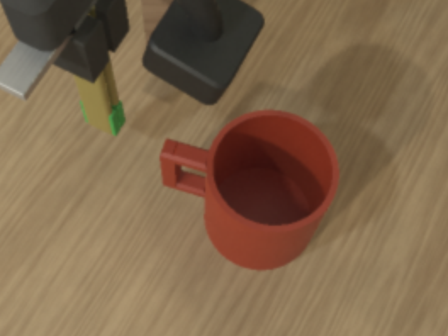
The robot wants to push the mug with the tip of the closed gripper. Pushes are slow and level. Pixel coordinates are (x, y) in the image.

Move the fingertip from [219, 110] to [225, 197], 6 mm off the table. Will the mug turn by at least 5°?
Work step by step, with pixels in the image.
In the image, it goes mostly down.
The center of mass is at [254, 194]. Projected to the push's height, it's at [250, 210].
The push's line passes left of the center of mass.
Pushing down, left of the center of mass, turns it counterclockwise.
Answer: Yes
